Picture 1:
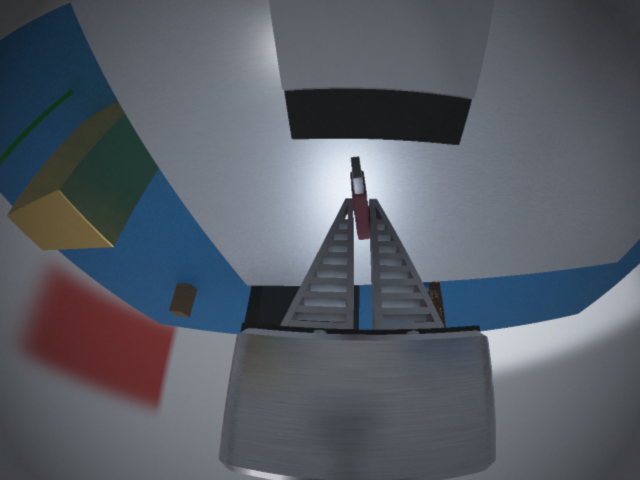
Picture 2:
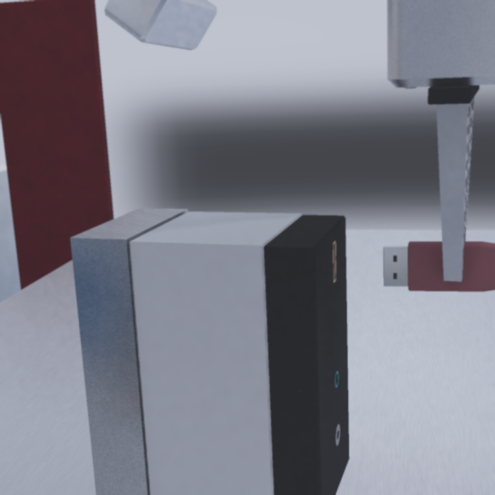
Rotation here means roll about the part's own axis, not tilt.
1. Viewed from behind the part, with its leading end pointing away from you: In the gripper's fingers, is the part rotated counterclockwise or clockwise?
Clockwise
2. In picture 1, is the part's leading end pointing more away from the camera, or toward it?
Toward
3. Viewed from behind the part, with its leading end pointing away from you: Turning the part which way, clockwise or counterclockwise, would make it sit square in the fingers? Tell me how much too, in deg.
Counterclockwise, 3 deg
